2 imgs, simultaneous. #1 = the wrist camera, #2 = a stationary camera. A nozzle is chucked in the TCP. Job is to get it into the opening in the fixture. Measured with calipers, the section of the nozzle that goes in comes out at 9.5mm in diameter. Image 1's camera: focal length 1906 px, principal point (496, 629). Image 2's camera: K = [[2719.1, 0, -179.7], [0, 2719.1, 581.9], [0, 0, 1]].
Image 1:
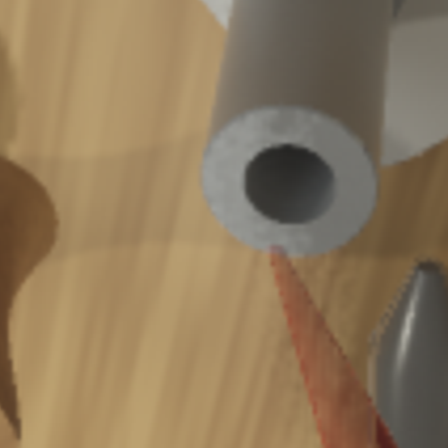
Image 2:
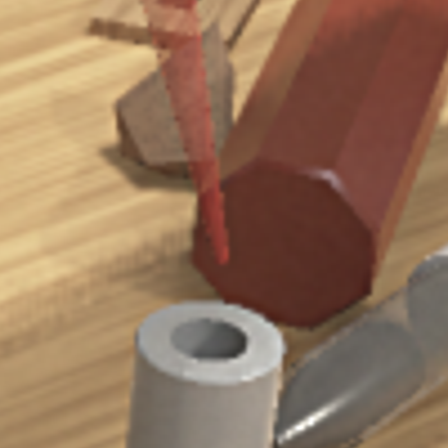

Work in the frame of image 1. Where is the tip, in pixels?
(275, 251)

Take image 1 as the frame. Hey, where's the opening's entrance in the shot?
(289, 185)

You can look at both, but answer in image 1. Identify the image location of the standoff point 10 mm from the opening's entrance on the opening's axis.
(283, 231)

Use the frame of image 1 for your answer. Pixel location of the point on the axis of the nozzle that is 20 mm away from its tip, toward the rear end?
(315, 344)

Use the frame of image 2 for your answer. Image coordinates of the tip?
(222, 262)

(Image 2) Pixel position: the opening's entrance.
(209, 340)

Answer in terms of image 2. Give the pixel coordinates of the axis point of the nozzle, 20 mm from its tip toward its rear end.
(197, 137)

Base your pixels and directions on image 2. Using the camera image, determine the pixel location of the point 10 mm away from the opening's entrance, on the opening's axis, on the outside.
(215, 284)

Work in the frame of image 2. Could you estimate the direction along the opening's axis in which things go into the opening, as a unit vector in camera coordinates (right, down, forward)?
[0.00, 0.79, 0.62]

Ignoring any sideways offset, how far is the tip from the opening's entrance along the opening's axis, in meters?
0.0141 m

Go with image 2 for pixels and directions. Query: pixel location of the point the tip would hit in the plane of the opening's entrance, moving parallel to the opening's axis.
(213, 341)

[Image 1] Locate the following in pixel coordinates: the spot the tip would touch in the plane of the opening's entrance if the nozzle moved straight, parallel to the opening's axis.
(284, 185)

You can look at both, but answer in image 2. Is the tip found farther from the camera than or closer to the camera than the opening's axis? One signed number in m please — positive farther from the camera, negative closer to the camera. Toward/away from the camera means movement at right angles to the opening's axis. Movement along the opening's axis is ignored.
-0.0003

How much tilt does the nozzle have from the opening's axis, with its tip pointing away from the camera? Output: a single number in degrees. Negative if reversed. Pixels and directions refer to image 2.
-7.6

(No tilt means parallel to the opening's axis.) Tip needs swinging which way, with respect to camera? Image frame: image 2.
Away from the camera.

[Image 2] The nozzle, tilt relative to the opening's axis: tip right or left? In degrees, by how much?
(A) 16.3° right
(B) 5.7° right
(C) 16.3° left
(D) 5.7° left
A

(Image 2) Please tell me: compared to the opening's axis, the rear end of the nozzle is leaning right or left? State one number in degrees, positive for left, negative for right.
+16.3

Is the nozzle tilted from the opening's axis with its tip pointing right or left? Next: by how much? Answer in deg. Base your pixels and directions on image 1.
17.2° left

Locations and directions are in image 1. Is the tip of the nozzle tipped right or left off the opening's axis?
Left

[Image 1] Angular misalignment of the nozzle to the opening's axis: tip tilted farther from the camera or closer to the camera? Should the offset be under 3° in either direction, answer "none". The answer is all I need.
Farther
